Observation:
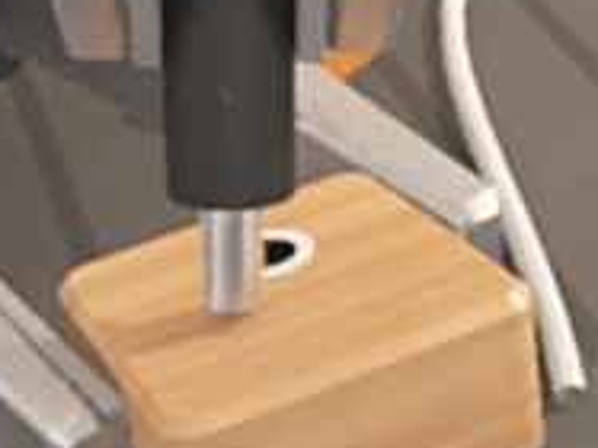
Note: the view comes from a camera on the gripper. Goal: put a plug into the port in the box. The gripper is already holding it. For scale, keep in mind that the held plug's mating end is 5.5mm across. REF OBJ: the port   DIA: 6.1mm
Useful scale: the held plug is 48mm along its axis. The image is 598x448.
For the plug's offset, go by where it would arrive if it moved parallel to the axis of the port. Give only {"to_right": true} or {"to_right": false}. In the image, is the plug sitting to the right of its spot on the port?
{"to_right": false}
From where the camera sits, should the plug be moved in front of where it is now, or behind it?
behind
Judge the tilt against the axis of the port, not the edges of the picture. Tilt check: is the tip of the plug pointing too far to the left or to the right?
left
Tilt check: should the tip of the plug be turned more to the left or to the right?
right
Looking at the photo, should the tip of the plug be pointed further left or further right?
It should be pointed further right.
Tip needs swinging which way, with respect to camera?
Away from the camera.
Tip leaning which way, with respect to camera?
Toward the camera.
